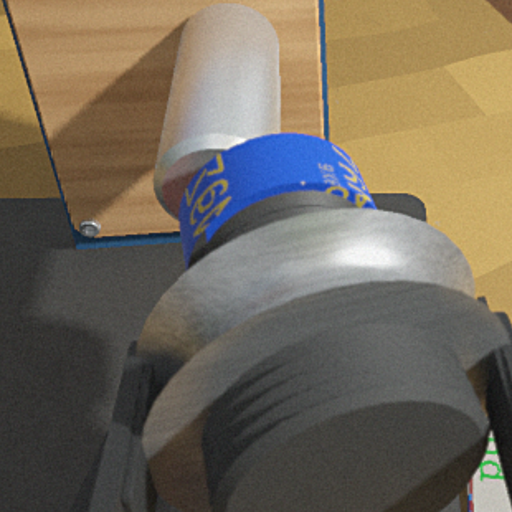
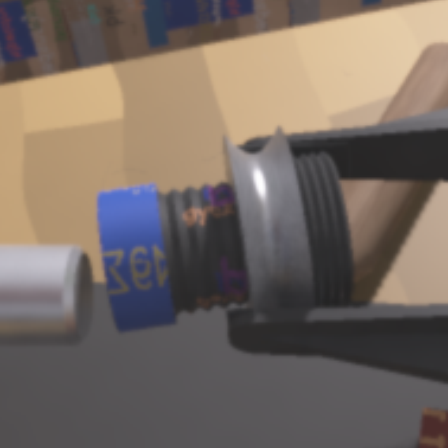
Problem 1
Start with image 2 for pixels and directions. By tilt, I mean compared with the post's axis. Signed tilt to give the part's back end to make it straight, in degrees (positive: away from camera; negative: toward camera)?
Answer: -7.3°
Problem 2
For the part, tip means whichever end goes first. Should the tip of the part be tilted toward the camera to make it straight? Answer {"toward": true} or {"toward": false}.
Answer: {"toward": false}
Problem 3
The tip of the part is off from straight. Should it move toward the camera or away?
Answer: away
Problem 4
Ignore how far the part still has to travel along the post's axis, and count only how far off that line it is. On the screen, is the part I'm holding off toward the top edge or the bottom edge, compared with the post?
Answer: top
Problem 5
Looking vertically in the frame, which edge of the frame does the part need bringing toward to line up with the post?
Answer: The bottom edge
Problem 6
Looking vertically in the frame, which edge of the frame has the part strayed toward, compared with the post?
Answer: The top edge
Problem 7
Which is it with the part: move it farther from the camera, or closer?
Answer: Move it closer to the camera, 7.5 mm.
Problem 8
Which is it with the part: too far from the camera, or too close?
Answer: Too far from the camera, 7.5 mm.
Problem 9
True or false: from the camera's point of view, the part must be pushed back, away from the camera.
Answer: False
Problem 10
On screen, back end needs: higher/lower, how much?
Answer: Lower, 8.6°
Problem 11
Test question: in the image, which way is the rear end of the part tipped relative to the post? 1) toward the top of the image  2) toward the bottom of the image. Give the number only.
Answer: 1
